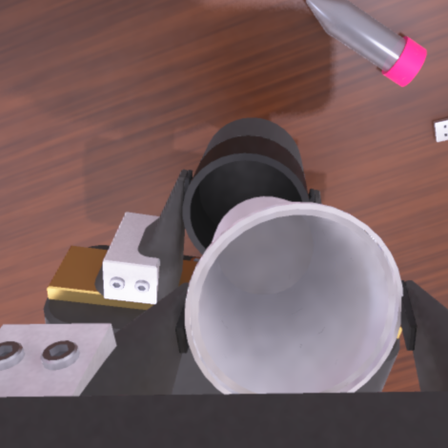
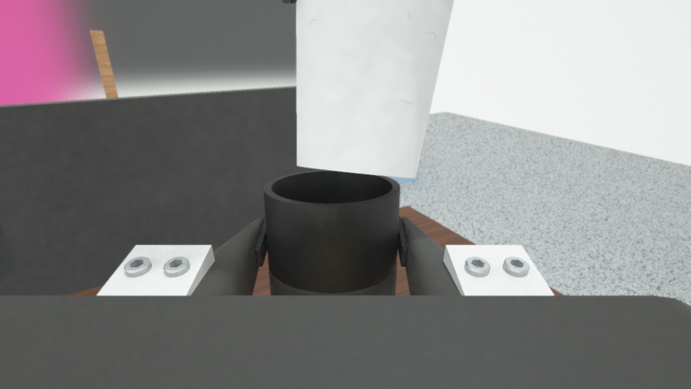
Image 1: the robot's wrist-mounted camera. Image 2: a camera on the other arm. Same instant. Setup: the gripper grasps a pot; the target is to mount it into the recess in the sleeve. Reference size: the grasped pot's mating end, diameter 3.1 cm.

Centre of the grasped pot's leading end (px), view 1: (265, 247)
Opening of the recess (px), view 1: (247, 215)
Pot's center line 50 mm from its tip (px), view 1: (294, 303)
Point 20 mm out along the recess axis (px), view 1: (244, 242)
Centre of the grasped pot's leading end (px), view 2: (356, 171)
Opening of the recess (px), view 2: (332, 184)
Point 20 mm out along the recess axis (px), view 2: (331, 113)
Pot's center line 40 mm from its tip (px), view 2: (372, 14)
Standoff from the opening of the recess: 5.6 mm
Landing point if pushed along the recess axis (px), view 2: (355, 192)
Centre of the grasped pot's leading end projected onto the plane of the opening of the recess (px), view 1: (265, 240)

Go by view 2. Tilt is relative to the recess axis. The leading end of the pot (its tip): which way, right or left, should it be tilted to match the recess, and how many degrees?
Right, 6°

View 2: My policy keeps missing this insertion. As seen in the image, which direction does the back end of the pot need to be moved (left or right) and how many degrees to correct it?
Left, 6 degrees

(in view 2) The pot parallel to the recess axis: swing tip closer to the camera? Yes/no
No

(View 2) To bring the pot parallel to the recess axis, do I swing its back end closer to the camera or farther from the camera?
Closer

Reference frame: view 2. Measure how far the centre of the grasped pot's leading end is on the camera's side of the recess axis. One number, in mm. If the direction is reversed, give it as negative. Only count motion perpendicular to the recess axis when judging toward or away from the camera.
7.3
